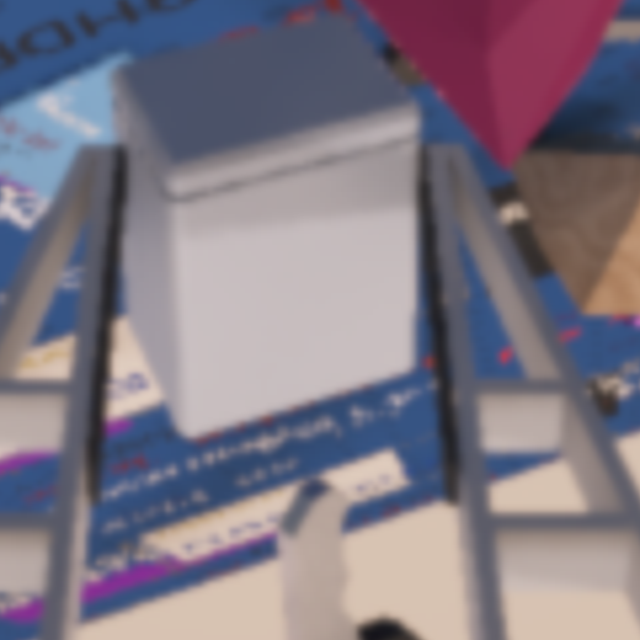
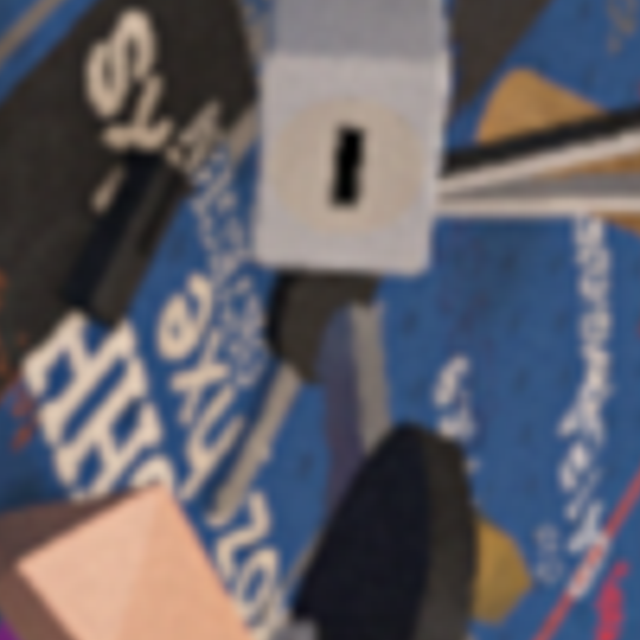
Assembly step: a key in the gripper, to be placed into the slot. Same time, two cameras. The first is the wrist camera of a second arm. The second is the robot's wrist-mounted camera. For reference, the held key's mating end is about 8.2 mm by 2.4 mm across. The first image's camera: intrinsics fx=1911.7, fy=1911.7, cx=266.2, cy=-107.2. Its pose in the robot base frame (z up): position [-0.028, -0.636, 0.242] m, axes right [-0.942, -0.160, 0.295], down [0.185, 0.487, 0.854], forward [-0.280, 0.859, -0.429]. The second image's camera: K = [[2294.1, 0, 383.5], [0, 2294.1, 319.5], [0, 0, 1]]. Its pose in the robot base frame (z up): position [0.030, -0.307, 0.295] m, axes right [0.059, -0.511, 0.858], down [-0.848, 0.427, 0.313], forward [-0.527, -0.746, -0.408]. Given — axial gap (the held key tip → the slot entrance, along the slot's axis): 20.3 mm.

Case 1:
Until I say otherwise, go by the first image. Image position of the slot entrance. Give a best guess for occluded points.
(268, 345)
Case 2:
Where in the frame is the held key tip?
(314, 488)
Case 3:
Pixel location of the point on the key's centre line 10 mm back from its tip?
(319, 562)
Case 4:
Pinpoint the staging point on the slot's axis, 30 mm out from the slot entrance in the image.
(274, 572)
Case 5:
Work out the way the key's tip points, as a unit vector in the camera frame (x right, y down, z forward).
[-0.06, -0.88, -0.48]
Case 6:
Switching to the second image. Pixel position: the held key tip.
(343, 326)
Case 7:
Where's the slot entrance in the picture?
(347, 167)
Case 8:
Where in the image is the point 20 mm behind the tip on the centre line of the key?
(354, 470)
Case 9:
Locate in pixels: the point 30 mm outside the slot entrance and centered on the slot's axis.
(349, 344)
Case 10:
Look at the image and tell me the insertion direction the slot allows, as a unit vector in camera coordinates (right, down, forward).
[-0.02, -0.53, 0.85]
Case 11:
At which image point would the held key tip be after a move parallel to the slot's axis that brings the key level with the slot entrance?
(342, 209)
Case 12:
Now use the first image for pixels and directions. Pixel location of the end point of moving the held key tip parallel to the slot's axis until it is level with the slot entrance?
(313, 331)
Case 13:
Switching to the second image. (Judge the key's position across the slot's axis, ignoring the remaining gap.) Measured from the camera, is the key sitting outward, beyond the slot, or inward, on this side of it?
Outward
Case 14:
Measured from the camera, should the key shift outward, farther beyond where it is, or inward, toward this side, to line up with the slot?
Inward
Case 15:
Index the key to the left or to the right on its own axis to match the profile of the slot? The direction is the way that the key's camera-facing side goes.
left
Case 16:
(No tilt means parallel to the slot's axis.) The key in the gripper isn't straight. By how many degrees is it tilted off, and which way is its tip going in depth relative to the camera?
2°, tip toward the camera
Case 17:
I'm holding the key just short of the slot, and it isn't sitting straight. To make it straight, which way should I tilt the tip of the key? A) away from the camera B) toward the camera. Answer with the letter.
A
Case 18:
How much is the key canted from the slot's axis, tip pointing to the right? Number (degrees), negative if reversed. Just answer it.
-2
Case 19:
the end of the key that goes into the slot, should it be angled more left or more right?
right
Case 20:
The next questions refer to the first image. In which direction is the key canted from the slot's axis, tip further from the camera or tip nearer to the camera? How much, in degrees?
2 deg further
